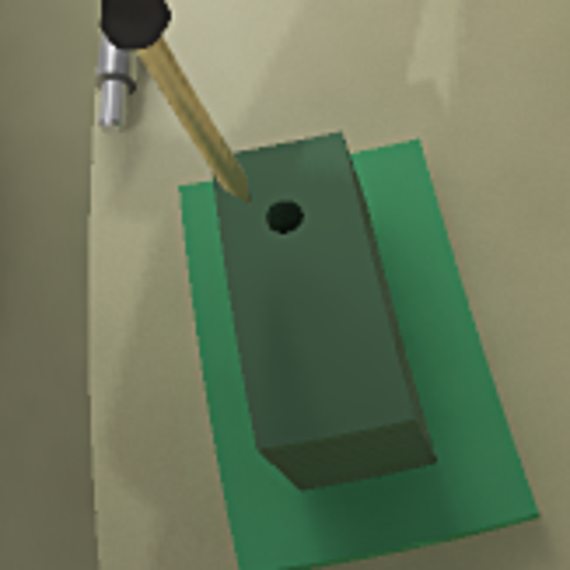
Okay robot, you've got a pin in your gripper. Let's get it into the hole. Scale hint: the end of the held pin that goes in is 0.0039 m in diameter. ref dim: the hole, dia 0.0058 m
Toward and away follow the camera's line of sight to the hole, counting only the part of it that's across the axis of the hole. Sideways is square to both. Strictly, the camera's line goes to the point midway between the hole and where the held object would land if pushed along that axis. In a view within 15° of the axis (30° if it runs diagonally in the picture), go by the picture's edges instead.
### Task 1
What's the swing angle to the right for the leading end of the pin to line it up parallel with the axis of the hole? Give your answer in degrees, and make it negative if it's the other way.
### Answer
-4
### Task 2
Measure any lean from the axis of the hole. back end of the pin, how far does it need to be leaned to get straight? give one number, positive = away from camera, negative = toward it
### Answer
-10°
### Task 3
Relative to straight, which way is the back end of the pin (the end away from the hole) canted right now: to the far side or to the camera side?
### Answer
Far side
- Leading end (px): x=248, y=202
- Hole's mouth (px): x=284, y=216
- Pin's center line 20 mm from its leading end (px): x=193, y=116
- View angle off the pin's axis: 42 degrees
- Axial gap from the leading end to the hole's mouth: 7.0 mm
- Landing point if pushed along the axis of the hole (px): x=259, y=224
